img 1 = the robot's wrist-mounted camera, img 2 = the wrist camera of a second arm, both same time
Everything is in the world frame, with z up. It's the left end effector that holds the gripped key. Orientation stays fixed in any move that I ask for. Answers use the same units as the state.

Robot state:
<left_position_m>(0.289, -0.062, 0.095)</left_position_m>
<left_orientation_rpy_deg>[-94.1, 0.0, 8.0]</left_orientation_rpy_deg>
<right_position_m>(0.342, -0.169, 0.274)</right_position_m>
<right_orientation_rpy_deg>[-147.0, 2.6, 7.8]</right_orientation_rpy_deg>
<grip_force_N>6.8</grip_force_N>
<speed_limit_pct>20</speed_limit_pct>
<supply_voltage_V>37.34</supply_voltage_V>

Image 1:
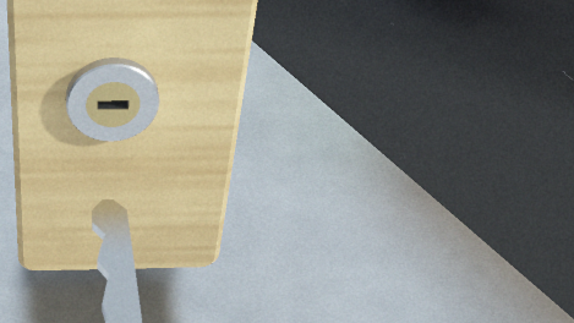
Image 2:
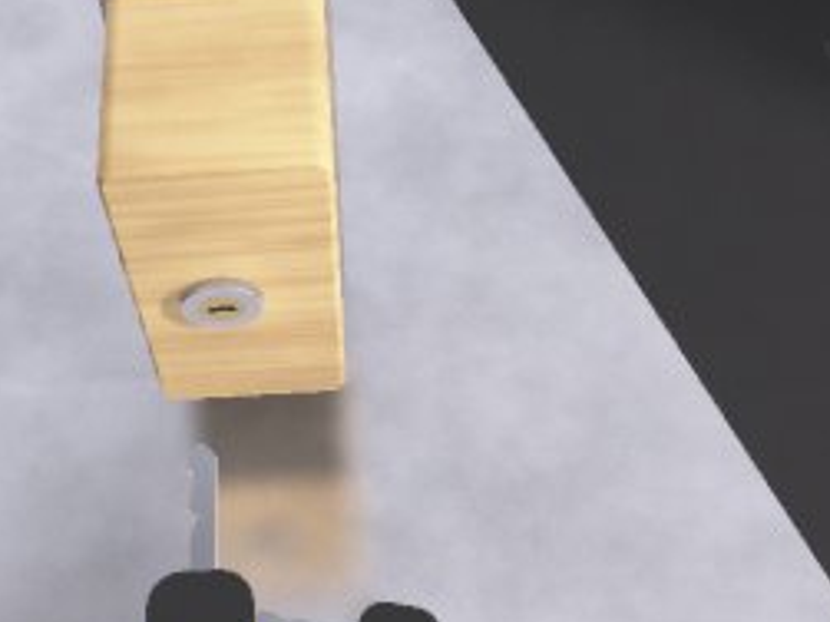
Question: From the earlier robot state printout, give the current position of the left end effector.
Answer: (0.289, -0.062, 0.095)
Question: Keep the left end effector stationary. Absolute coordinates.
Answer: (0.289, -0.062, 0.095)
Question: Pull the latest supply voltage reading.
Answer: 37.34 V
